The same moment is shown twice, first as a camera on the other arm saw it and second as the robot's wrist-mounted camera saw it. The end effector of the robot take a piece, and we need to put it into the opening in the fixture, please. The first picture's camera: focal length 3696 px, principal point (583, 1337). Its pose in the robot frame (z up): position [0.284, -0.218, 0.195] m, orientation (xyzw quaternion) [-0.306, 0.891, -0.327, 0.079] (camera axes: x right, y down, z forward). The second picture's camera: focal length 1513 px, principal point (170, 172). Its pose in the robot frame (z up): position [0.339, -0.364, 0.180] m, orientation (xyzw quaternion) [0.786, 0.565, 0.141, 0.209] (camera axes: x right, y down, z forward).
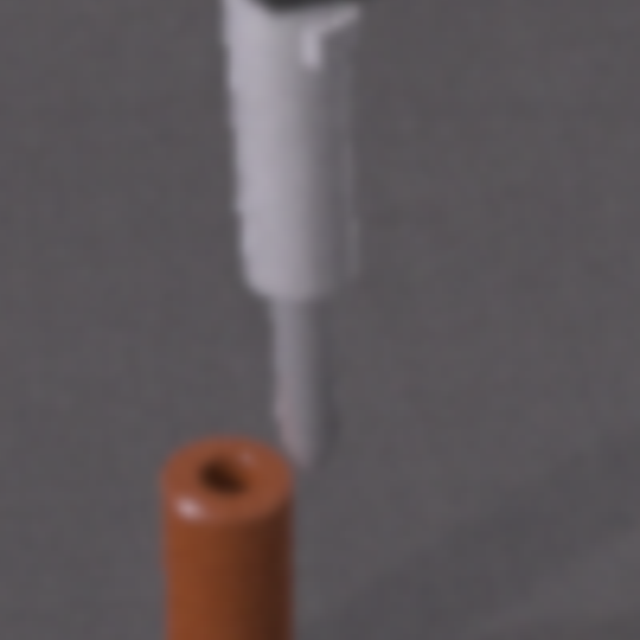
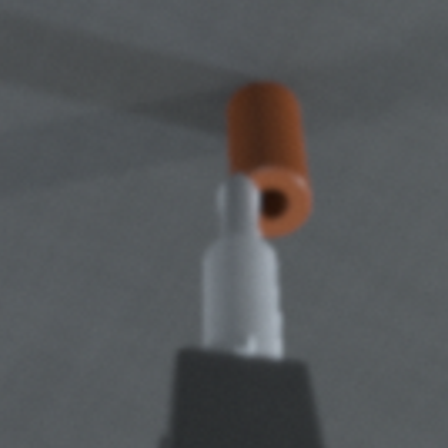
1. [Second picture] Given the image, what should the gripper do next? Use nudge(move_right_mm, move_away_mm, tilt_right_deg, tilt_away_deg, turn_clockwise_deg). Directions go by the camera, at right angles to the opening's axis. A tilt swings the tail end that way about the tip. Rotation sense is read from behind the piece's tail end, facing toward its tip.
nudge(3.6, 5.4, 1, -6, 0)
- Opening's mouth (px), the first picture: (228, 474)
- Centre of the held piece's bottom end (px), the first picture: (312, 462)
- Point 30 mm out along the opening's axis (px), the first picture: (221, 110)
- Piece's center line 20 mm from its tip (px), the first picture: (297, 207)
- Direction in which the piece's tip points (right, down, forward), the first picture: [0.00, 0.70, 0.71]
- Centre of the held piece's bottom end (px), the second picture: (237, 179)
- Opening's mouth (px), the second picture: (270, 204)
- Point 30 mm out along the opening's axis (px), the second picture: (283, 352)
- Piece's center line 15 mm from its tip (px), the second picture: (239, 260)
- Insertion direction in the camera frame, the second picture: [0.01, -0.49, 0.87]
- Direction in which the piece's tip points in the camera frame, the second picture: [0.02, -0.58, 0.81]
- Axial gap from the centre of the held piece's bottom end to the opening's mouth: 2.9 mm
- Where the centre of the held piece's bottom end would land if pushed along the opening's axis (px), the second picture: (237, 167)
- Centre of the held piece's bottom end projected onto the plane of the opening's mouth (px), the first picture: (312, 494)
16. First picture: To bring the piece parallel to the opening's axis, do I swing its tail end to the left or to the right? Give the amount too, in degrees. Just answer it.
Right, 3 deg
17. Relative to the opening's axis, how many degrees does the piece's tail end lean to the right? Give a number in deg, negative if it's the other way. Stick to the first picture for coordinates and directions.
-3
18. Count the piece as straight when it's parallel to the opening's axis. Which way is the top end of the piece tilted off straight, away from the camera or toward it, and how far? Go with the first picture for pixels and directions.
Away from the camera, 6 degrees
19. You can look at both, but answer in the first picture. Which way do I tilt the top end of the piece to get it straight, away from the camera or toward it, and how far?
Toward the camera, 6 degrees
